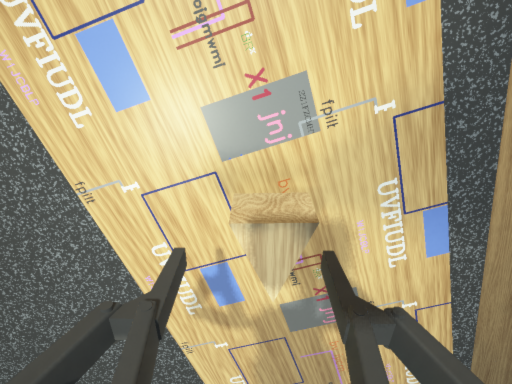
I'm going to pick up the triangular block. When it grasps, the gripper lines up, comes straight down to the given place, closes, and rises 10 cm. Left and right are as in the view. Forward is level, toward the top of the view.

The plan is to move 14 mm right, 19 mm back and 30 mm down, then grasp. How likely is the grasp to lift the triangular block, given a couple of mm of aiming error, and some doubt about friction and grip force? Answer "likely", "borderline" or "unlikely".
borderline

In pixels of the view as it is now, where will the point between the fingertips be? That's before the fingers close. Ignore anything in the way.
[276, 252]

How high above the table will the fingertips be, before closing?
40 mm

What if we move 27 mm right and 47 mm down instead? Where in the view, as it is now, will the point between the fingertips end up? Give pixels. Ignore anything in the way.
[295, 213]

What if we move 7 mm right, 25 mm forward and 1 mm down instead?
[268, 217]
